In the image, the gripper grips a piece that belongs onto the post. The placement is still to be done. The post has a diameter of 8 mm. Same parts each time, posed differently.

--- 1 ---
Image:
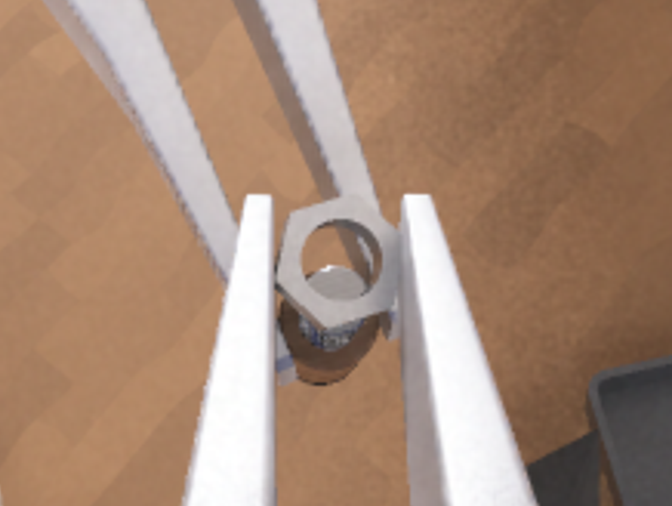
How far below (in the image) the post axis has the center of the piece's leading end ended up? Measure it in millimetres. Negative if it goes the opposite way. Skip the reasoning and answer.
-3.5
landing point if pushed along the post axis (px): (332, 269)

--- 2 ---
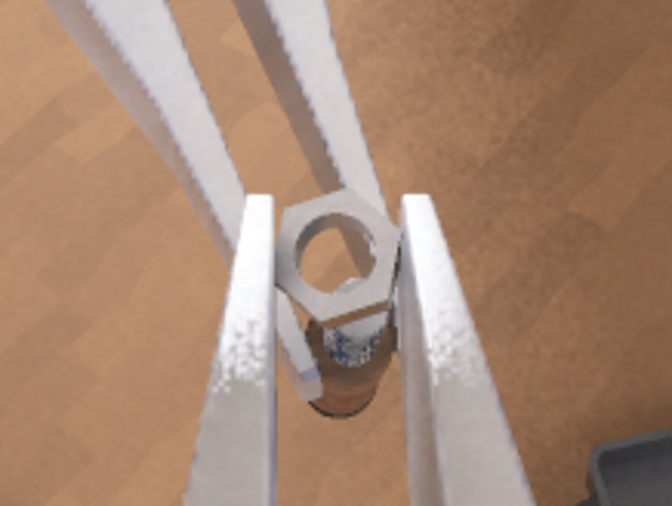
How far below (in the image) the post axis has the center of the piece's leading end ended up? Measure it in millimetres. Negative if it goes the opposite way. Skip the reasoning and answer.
0.1
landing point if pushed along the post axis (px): (332, 308)

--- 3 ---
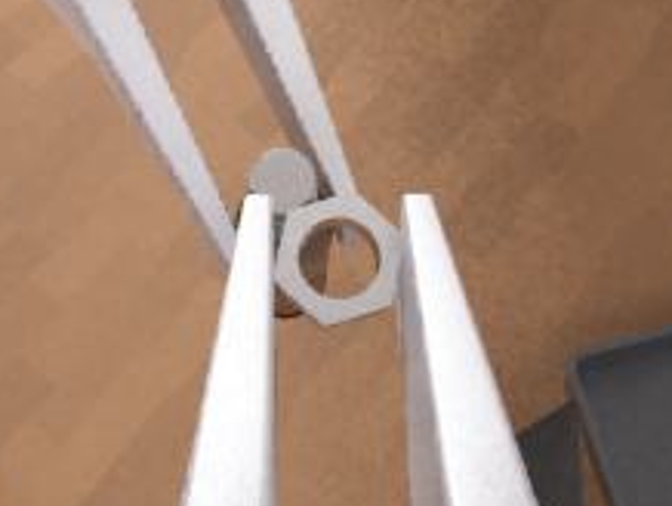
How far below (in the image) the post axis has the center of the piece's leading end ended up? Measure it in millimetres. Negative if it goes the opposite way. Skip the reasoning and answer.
11.0
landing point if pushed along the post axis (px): (334, 273)

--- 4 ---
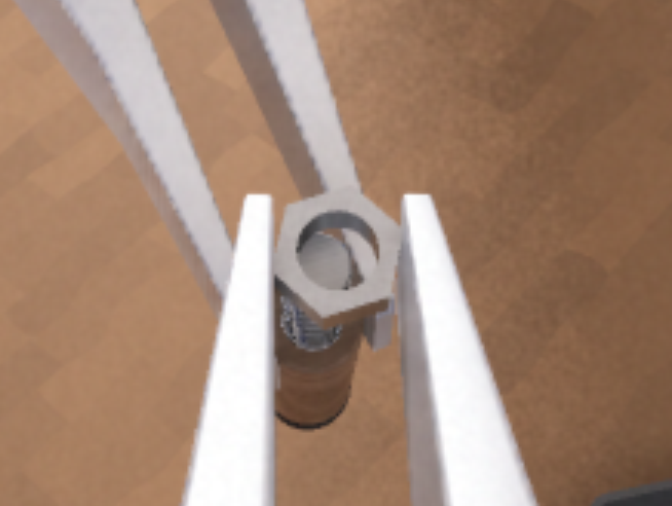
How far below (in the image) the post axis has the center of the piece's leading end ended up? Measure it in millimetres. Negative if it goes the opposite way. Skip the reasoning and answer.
0.1
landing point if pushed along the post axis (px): (337, 266)

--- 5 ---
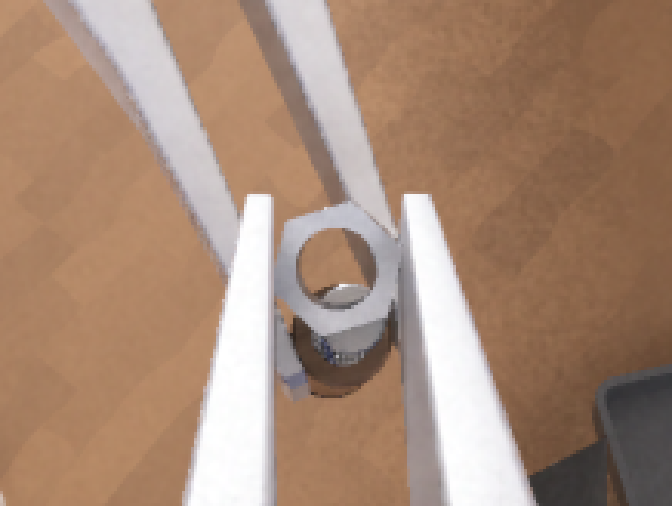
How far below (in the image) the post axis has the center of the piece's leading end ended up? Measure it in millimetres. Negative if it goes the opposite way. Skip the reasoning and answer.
-5.8
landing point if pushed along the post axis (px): (339, 266)
